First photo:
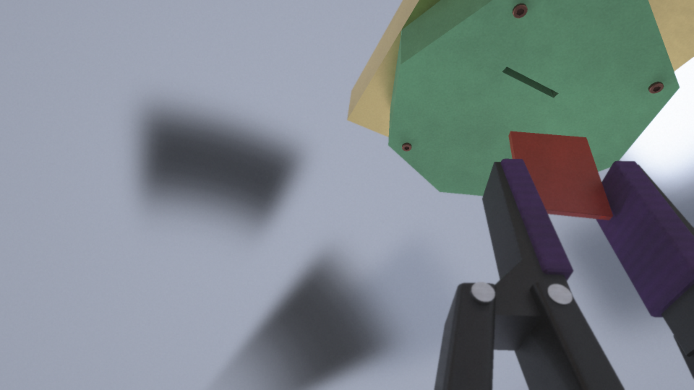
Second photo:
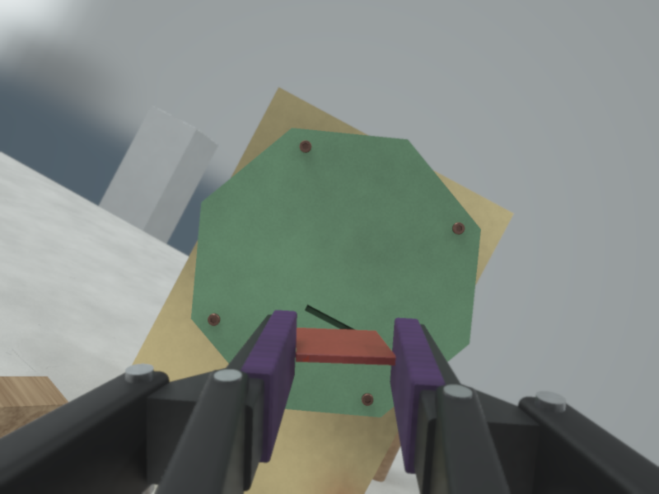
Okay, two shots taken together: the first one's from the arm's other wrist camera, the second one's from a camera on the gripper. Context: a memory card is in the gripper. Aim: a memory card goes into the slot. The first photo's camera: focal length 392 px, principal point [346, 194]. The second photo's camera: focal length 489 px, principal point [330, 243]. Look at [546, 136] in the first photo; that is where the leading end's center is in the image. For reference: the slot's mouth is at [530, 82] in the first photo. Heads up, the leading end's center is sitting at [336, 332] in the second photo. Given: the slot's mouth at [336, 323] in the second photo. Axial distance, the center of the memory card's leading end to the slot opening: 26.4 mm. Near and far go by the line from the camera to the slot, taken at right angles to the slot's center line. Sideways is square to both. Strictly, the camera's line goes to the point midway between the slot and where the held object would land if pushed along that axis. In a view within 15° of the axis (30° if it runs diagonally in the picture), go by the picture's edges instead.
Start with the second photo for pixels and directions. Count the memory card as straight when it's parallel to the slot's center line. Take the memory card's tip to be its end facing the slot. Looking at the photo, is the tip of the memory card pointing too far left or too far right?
It's pointing too far left.
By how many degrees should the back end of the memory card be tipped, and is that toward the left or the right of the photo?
2.3°, toward the left.
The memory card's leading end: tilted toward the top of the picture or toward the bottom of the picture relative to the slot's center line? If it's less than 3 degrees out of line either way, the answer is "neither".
neither
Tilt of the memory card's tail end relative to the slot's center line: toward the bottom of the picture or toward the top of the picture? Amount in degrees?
0.1 degrees down
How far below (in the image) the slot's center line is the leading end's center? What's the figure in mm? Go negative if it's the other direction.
-2
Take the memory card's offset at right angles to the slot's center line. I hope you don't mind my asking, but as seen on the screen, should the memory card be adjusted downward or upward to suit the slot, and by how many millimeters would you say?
Downward, 2 mm
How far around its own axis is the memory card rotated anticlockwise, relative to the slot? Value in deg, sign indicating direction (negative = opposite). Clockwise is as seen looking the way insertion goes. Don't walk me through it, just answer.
24.9
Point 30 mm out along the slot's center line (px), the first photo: [548, 139]
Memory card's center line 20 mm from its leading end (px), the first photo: [558, 181]
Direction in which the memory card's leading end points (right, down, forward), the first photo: [0.14, -0.78, 0.61]
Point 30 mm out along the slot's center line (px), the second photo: [339, 341]
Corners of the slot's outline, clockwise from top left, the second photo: [307, 304], [367, 335], [364, 342], [304, 310]
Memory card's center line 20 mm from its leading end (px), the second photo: [342, 347]
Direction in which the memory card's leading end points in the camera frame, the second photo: [-0.06, -0.02, 1.00]
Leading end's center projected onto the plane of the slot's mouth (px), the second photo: [333, 317]
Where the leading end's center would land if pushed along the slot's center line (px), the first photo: [531, 87]
